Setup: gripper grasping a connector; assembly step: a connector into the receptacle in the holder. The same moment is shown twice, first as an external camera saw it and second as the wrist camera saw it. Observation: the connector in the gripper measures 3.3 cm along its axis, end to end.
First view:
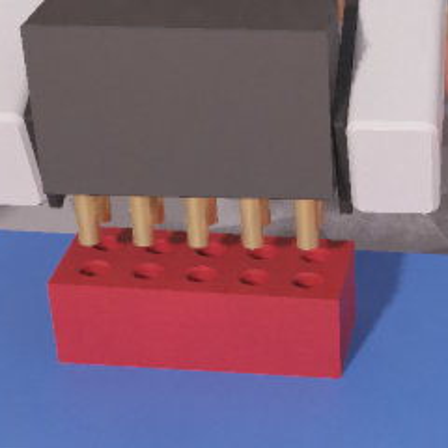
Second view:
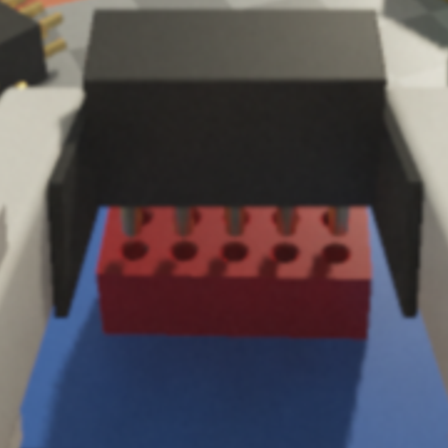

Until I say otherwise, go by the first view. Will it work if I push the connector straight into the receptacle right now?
Not yet. Swing the connector's tail end 3° toward the viewer, pivoting on its bottom. Turn it 2° clockwise, as seen from its tail end. Then guide it straight in.

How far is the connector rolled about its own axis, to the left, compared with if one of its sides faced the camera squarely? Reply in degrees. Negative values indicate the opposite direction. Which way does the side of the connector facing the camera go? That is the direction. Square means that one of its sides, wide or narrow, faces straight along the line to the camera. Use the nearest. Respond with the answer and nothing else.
11
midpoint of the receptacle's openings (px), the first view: (205, 261)
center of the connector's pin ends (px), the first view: (203, 232)
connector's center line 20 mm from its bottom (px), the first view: (192, 102)
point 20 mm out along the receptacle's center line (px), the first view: (195, 138)
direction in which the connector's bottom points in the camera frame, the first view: [-0.02, 0.85, 0.53]
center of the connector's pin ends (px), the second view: (234, 211)
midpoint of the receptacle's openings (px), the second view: (235, 234)
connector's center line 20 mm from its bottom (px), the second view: (234, 115)
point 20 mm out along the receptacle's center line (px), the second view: (233, 136)
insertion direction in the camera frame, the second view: [0.03, 0.80, 0.60]
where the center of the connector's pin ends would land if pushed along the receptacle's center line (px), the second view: (235, 234)
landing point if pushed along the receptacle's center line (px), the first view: (205, 261)

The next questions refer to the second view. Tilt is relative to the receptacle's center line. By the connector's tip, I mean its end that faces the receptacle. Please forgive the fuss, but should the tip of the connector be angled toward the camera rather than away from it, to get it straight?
Yes
